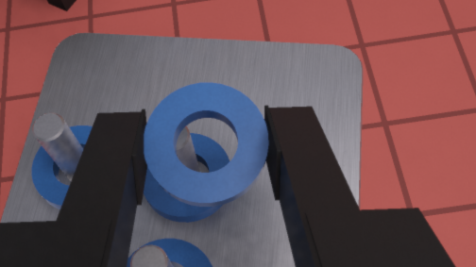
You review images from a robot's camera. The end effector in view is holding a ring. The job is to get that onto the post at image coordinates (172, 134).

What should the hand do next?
Tilt the ring's back end 12° away from the camera, pivoting on its bottom. Move the ring 9 mm left and 16 mm away from the camera. Then push it straight on.

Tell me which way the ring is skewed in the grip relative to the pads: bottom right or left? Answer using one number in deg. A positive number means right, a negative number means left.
+3

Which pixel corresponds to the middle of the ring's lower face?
(207, 147)

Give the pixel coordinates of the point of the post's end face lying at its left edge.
(158, 138)

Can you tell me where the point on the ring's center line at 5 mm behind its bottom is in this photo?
(205, 142)

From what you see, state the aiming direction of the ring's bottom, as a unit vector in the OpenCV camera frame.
[0.04, 0.23, 0.97]

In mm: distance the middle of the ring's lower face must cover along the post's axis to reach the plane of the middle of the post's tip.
15 mm

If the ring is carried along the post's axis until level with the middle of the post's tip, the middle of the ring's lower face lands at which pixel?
(212, 171)

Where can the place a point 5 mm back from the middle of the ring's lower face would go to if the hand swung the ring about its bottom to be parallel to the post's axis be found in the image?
(205, 138)
